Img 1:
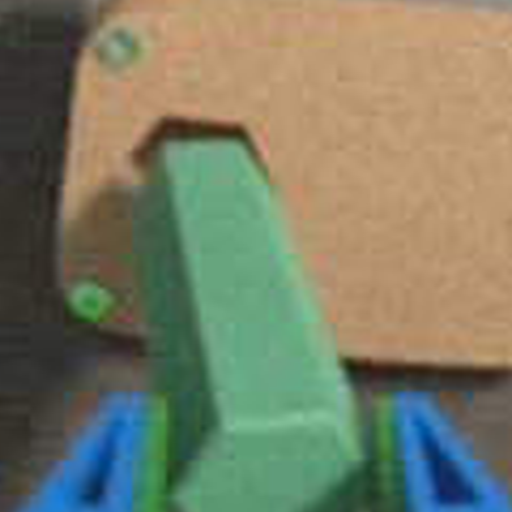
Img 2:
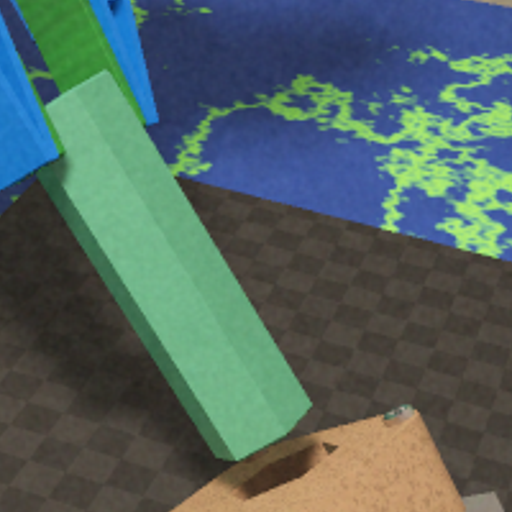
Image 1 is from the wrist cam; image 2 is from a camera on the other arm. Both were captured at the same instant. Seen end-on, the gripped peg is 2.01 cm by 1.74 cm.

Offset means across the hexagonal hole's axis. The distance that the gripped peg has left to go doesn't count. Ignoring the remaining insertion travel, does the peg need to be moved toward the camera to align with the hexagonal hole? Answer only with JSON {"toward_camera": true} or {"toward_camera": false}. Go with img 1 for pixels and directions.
{"toward_camera": false}

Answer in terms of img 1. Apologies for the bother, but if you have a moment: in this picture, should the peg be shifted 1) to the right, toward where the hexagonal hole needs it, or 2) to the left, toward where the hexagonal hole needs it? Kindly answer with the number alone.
2

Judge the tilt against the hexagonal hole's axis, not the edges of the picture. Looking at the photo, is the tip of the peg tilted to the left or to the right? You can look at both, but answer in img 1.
To the left.

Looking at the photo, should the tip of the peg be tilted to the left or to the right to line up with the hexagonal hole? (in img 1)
To the right.

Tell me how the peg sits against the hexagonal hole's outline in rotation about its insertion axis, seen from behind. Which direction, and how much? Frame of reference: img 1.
Counterclockwise, 8 degrees

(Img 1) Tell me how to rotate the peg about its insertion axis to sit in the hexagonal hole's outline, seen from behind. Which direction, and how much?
Clockwise, 8 degrees

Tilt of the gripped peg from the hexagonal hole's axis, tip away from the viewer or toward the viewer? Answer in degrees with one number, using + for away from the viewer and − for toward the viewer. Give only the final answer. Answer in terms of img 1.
-1
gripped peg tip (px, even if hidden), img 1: [202, 199]
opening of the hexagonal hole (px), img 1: [194, 184]
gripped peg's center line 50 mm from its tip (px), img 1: [251, 395]
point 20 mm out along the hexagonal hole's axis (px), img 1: [193, 245]
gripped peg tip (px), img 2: [265, 434]
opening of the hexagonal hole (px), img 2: [283, 470]
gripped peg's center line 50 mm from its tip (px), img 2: [115, 194]
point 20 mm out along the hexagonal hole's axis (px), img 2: [233, 373]
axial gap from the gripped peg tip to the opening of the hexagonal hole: 7.7 mm
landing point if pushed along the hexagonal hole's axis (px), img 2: [285, 471]
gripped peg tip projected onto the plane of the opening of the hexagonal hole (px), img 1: [202, 177]

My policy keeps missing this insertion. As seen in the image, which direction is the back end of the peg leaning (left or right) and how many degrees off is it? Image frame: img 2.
Left, 4 degrees

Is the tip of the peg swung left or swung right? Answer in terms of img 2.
It's swung right.

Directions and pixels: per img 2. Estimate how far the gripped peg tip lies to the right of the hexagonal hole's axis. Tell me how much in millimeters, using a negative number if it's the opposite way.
0.1
